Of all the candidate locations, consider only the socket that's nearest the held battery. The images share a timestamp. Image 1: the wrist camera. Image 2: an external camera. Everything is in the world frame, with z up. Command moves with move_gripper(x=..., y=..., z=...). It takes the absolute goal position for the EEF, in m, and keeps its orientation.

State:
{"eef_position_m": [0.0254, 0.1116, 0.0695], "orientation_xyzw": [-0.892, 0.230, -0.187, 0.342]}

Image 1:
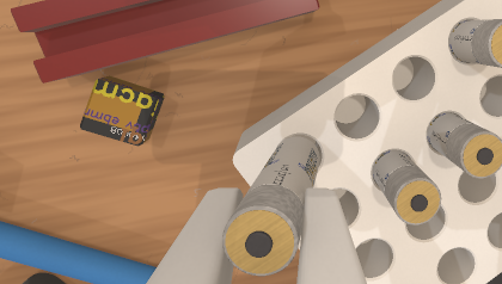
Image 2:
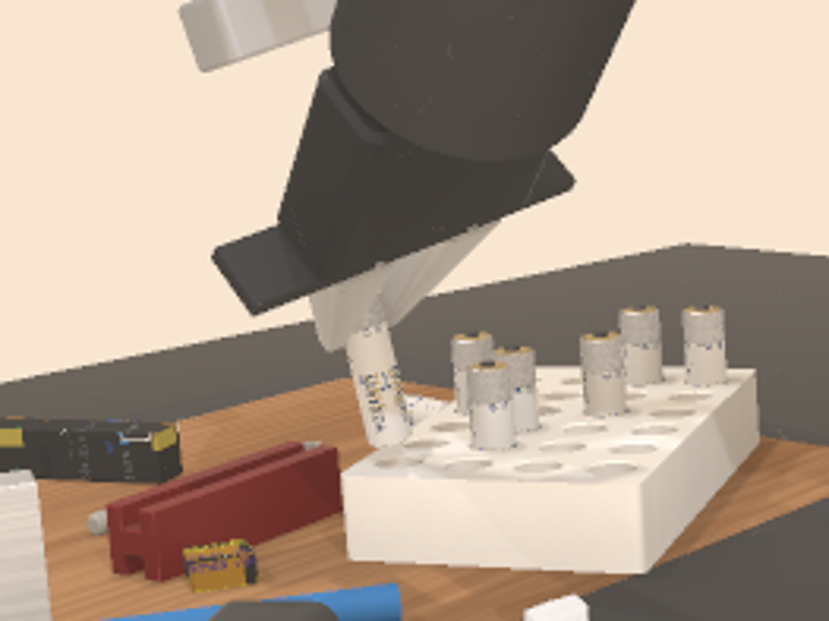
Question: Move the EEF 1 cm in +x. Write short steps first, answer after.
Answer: Now at [0.0254, 0.1116, 0.0695]
Move by [0.0100, 0.0000, 0.0000]
x: 0.0254 + 0.0100 = 0.0354
y: 0.1116 + 0.0000 = 0.1116
z: 0.0695 + 0.0000 = 0.0695
=> move_gripper(x=0.0354, y=0.1116, z=0.0695)
